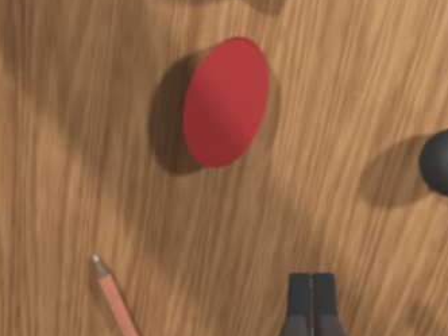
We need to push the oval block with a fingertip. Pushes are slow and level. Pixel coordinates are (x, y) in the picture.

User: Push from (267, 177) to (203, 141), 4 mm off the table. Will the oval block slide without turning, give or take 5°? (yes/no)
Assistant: no

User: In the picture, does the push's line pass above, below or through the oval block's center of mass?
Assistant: Below it

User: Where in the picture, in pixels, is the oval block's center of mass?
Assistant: (226, 103)

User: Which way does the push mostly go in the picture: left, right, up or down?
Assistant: left
